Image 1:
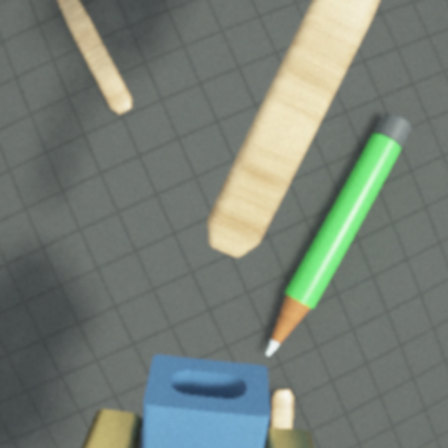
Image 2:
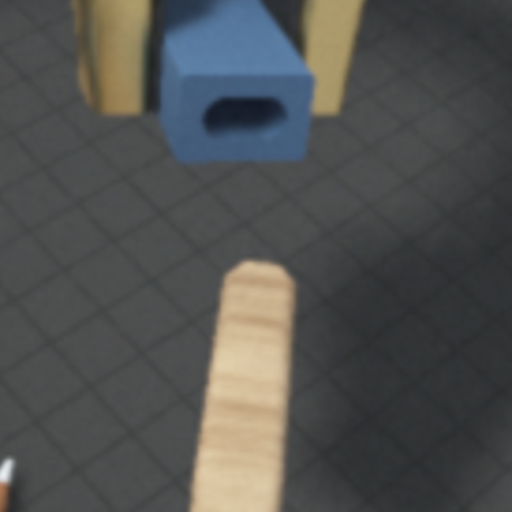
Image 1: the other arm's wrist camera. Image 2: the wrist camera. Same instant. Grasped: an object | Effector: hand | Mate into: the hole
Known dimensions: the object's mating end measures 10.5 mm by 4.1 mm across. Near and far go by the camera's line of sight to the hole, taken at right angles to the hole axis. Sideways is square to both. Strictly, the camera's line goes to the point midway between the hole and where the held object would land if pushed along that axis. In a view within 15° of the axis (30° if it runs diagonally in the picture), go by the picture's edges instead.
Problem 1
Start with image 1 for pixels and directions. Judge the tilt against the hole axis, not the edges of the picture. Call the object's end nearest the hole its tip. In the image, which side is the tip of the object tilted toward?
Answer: Left
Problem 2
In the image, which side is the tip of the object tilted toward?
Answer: Left
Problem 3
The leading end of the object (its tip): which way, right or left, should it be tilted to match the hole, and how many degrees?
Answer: Right, 18°
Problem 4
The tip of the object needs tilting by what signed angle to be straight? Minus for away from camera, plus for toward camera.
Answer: -2°
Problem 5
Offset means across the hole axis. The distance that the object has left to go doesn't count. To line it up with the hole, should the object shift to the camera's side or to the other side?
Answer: the camera's side
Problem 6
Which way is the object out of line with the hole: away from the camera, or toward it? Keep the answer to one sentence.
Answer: It is out of line away from the camera.
